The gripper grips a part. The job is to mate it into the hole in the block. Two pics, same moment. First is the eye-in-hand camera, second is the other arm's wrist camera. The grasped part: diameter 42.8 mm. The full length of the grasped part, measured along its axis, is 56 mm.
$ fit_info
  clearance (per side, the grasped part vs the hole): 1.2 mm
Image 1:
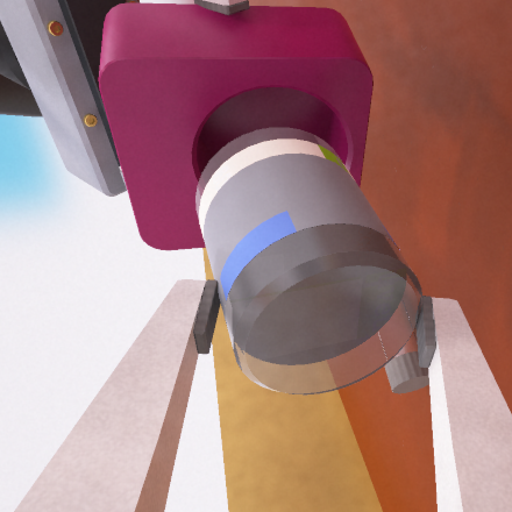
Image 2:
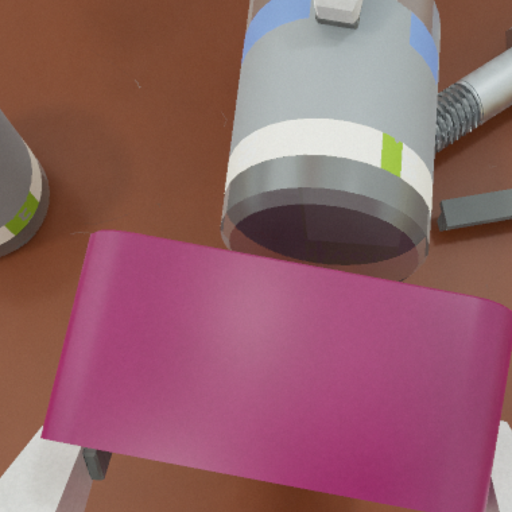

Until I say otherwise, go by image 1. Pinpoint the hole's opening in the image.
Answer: (275, 159)
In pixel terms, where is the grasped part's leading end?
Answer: (273, 195)
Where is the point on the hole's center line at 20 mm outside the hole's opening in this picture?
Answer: (286, 203)
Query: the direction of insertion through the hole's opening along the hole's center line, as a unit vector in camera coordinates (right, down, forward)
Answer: [-0.26, -0.76, 0.60]
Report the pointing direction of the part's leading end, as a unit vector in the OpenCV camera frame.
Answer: [-0.36, -0.67, 0.65]
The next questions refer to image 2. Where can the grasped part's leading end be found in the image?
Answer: (324, 255)
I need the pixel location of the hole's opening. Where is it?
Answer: (310, 335)
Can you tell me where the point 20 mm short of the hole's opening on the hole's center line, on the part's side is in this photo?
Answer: (328, 244)
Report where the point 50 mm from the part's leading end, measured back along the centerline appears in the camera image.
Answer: (343, 49)
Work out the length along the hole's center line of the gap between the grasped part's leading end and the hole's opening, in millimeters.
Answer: 16 mm
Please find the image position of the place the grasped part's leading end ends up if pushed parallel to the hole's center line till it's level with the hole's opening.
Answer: (309, 332)
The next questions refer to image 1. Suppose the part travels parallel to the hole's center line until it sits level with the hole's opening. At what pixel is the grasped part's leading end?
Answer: (265, 160)
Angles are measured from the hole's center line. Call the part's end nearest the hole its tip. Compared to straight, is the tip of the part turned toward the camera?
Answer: No
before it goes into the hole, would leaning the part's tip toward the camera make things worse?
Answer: no
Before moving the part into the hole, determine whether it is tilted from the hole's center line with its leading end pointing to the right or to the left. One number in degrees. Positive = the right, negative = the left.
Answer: -7
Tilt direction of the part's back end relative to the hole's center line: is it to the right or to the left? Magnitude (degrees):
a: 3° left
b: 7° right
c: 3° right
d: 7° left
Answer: b
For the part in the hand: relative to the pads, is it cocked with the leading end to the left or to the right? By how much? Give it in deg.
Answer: Left, 20°
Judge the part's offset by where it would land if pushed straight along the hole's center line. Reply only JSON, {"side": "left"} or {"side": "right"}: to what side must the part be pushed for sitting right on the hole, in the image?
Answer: {"side": "right"}
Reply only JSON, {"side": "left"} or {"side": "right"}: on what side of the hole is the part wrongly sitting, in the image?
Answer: {"side": "left"}
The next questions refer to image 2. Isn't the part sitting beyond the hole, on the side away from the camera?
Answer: No
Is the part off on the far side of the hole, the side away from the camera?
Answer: No
